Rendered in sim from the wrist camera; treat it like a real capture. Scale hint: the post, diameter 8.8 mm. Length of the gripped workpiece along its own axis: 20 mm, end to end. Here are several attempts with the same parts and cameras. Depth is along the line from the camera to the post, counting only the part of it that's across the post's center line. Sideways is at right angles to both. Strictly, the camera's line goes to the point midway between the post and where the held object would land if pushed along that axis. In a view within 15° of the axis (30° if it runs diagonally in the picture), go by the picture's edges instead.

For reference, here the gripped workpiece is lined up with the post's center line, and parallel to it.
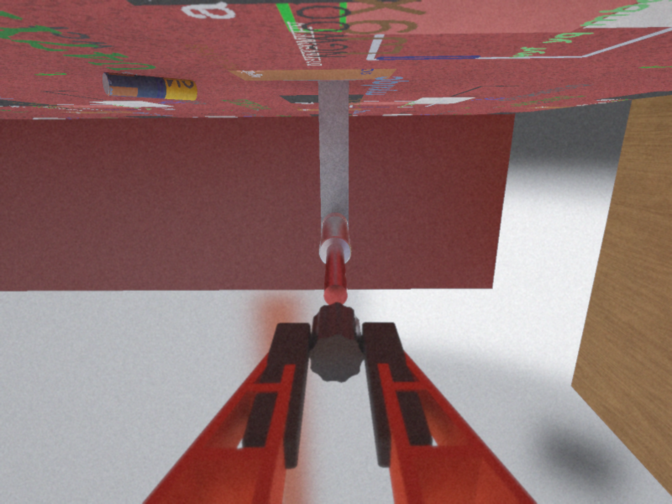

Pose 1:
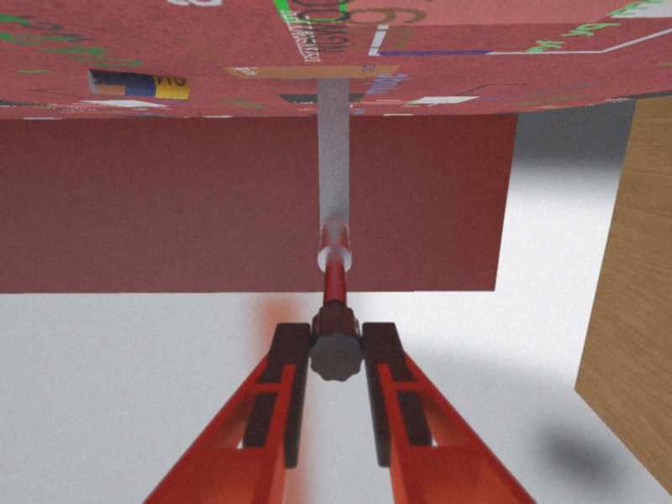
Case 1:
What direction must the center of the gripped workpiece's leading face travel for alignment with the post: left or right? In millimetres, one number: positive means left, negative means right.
0.0
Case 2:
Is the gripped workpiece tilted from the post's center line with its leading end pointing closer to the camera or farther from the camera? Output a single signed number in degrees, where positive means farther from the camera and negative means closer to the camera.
+2
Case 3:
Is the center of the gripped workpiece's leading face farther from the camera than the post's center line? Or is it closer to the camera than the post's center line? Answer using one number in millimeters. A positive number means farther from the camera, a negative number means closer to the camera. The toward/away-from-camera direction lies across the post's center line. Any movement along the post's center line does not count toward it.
-0.1
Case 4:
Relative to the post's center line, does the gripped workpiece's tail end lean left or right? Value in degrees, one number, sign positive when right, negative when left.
+1
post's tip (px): [335, 311]

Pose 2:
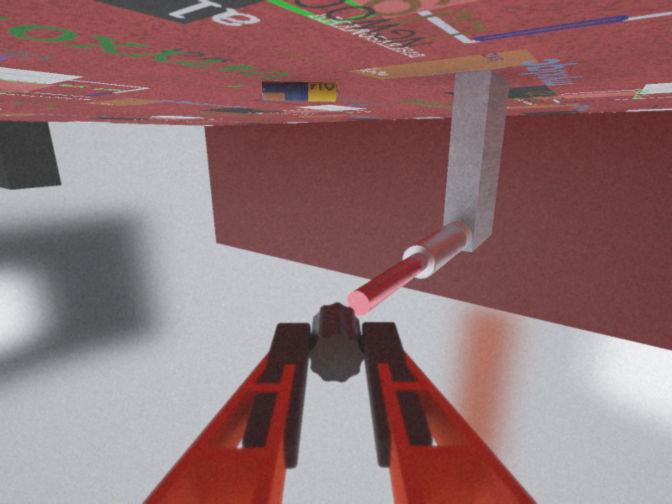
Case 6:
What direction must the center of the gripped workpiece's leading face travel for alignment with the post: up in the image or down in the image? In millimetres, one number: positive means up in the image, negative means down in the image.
+1.1
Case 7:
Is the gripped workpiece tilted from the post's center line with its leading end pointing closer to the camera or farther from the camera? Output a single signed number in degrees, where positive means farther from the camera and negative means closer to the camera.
+26
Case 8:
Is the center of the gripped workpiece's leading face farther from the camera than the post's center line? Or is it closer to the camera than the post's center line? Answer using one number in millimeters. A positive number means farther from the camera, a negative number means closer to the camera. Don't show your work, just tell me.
+1.0
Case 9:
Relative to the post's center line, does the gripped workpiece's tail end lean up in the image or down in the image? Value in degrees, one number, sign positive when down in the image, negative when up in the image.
+23
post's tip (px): [358, 303]
